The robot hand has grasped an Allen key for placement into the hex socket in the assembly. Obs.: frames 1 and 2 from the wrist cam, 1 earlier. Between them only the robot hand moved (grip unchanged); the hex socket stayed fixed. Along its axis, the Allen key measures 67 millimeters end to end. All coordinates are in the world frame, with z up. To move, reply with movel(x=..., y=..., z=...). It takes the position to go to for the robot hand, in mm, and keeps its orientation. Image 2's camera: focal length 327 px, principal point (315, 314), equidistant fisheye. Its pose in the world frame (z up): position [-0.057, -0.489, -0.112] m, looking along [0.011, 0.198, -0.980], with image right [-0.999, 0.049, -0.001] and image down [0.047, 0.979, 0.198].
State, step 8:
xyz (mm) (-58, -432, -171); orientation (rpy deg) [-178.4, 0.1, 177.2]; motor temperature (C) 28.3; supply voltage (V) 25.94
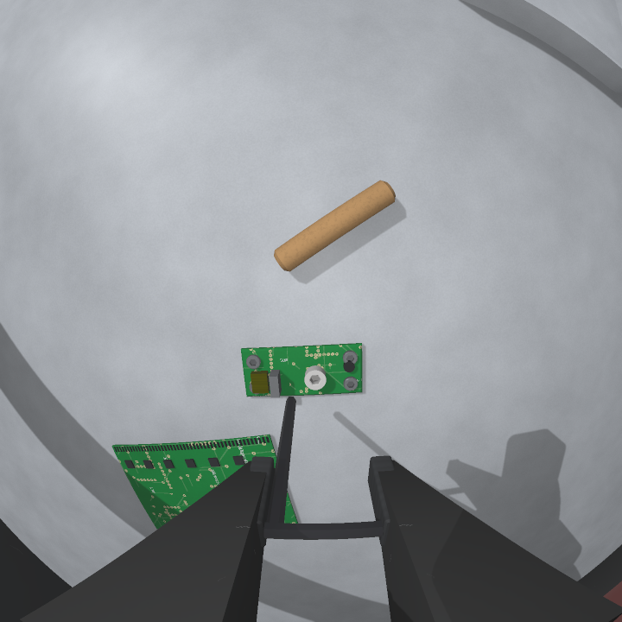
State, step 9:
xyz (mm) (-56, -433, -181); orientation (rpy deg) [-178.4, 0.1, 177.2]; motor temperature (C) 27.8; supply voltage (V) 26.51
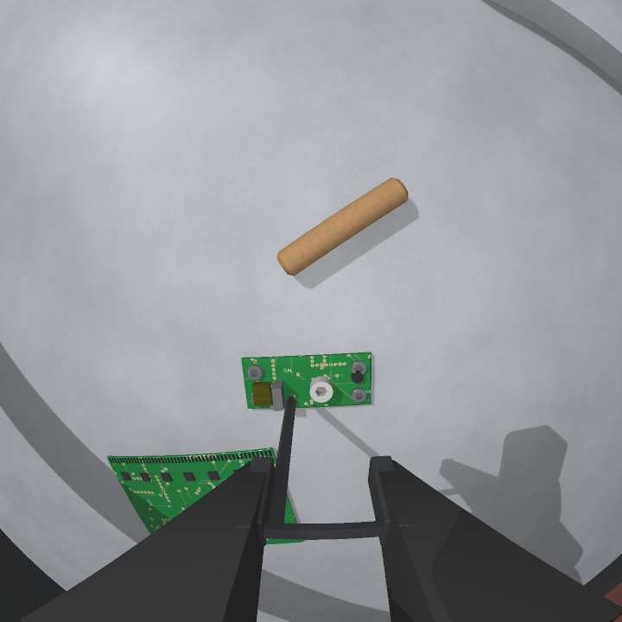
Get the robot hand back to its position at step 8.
movel(x=-58, y=-432, z=-171)
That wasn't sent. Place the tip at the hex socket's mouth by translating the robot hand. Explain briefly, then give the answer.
Now at (-56, -433, -181)
Move by (-12, -1, -5)
x: -56 - 12 = -68
y: -433 - 1 = -434
z: -181 - 5 = -186
Answer: movel(x=-68, y=-434, z=-186)
